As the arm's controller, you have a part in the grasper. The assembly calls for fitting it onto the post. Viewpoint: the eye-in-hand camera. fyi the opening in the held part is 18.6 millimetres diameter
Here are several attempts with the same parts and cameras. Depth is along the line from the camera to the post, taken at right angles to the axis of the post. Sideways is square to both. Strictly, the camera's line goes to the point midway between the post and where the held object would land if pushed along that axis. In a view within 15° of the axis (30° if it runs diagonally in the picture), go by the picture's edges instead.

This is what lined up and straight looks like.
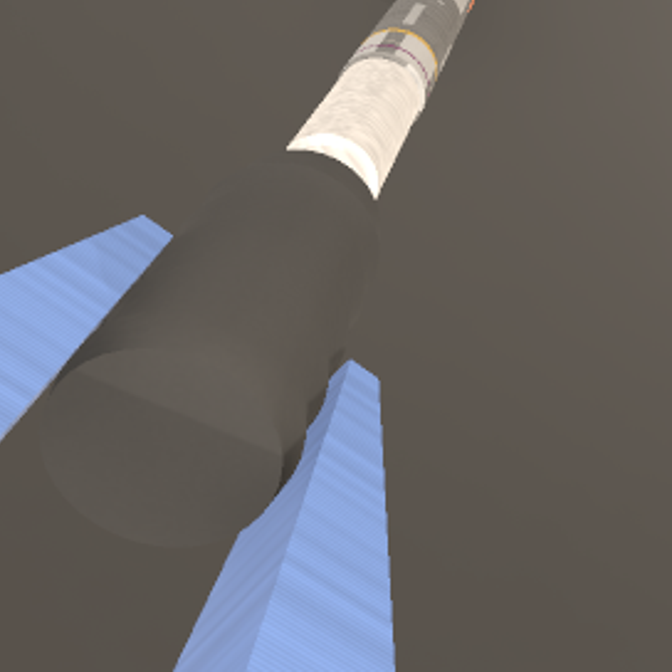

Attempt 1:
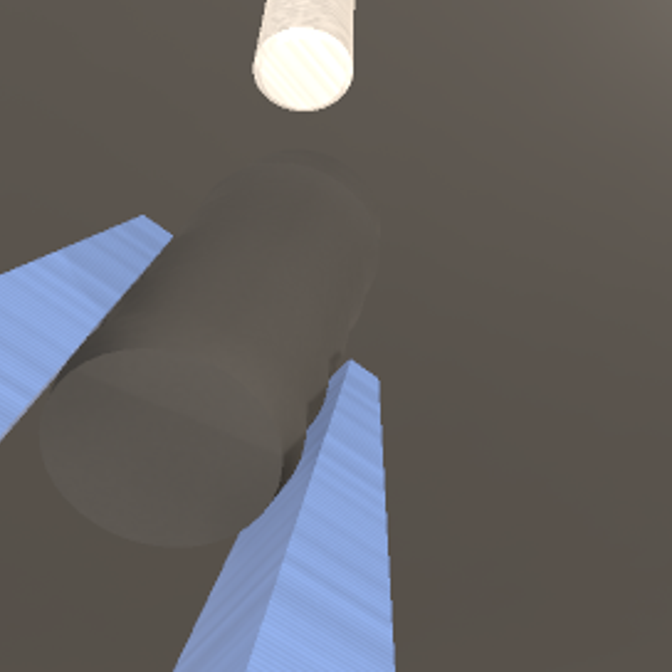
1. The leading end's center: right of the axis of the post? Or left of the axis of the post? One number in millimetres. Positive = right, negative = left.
2
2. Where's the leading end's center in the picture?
[303, 219]

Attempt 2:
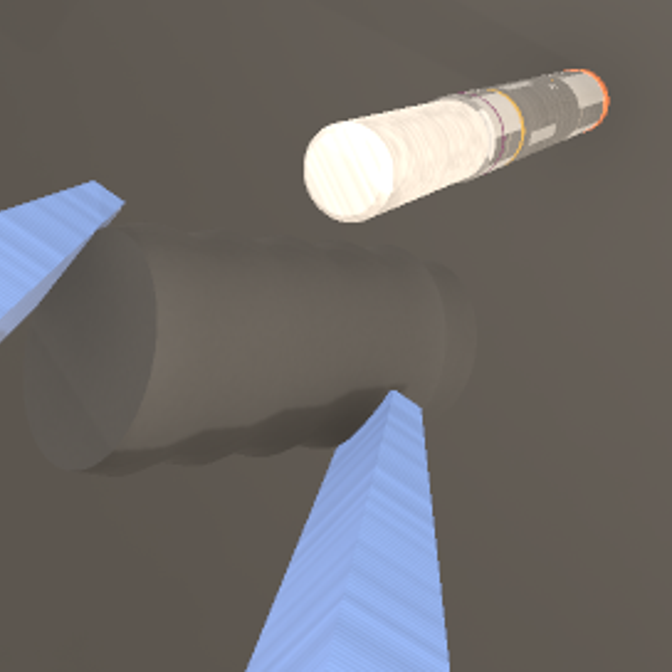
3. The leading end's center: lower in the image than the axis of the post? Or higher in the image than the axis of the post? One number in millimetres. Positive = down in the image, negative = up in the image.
29
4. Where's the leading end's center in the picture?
[417, 339]

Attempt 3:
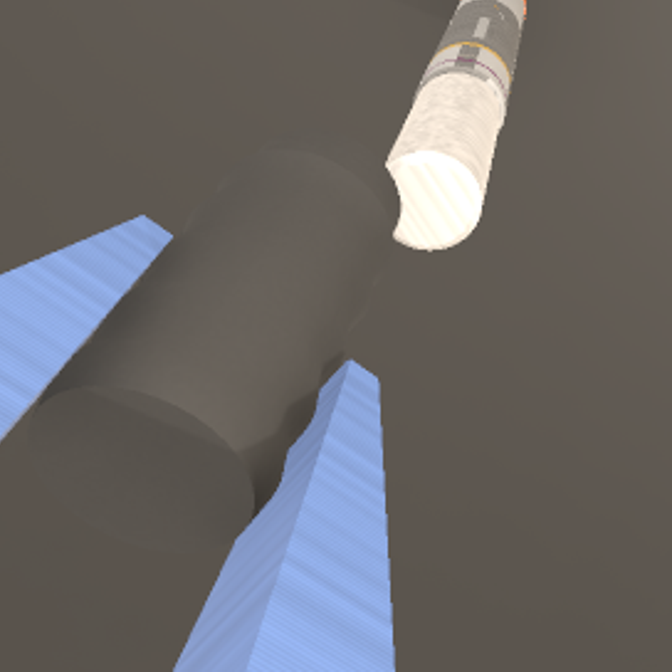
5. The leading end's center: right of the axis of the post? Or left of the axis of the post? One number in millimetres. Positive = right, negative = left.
-15
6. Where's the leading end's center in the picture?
[326, 194]

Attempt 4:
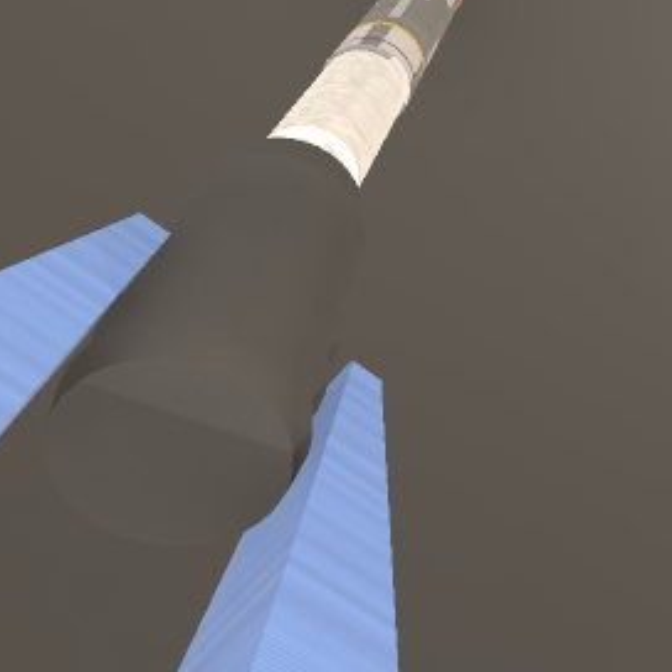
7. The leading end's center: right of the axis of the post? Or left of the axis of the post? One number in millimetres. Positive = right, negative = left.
0
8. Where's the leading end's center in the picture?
[284, 205]

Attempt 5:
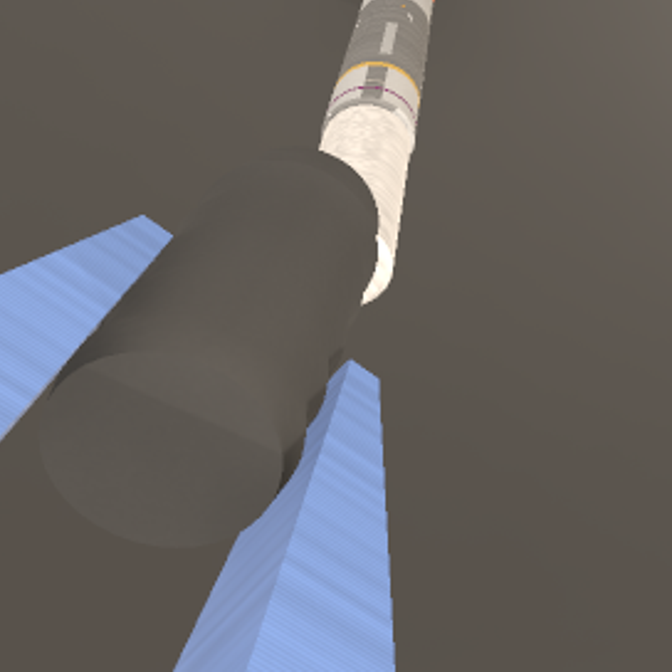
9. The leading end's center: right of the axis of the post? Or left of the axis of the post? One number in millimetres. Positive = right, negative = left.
-7
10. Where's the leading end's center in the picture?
[302, 215]
